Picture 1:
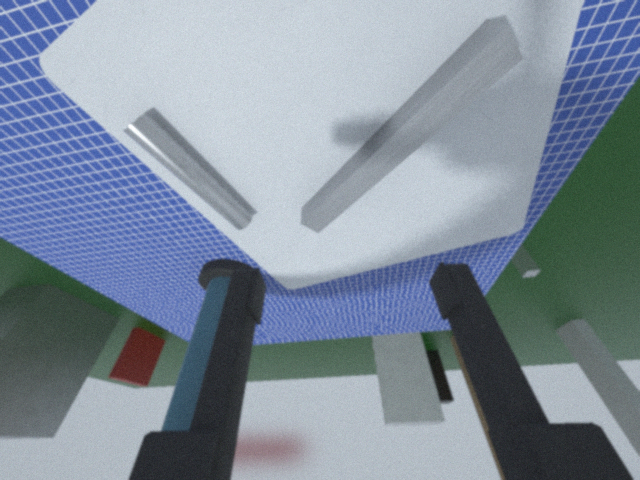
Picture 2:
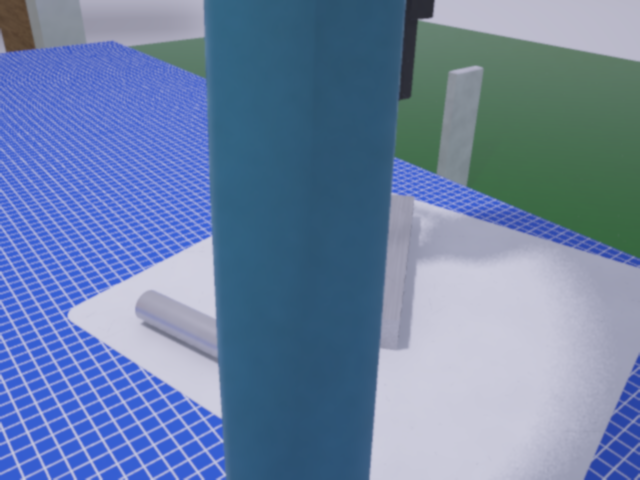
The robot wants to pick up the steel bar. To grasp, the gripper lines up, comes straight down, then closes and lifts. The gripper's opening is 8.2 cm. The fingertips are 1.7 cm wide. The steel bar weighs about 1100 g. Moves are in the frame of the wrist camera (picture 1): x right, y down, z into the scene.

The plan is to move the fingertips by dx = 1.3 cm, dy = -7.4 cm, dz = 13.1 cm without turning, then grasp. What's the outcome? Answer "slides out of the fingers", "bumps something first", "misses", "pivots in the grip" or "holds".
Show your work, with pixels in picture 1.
Open fingertips: (306, 185) and (385, 183)
Their height above the table: 0.8 cm
Way in: clear.
The fingers overlap it by 1.9 cm from their tips.
Width at the pads: 4.6 cm
Once gripped, the pads press on it about 30° from head-on.
Weight: about 1100 g
Center of mass: (379, 155), 4.5 cm horizontally from the middle of where it's gripped
That's more twist than the pads can resist.
Answer: pivots in the grip

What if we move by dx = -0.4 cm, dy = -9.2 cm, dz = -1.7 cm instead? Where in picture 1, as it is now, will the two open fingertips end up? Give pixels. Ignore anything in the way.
(244, 61) and (444, 52)

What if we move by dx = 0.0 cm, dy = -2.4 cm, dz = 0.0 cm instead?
(263, 227) and (433, 221)

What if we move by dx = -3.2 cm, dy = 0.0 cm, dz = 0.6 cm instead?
(202, 275) and (363, 270)

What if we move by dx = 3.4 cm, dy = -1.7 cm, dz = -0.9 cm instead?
(333, 243) and (519, 236)
